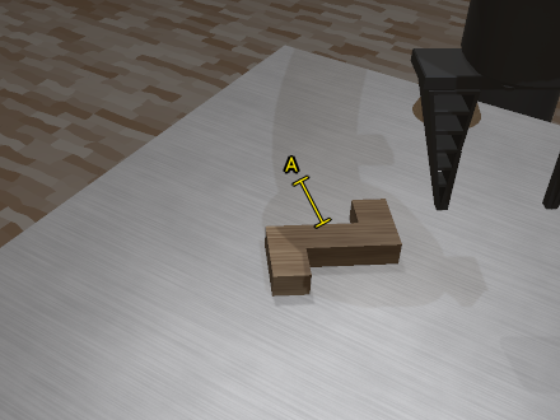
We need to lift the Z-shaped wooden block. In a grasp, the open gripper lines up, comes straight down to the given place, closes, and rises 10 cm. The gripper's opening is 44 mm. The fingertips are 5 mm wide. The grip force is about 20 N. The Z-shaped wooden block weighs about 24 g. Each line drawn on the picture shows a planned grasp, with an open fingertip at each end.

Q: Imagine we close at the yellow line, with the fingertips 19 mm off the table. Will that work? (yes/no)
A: no
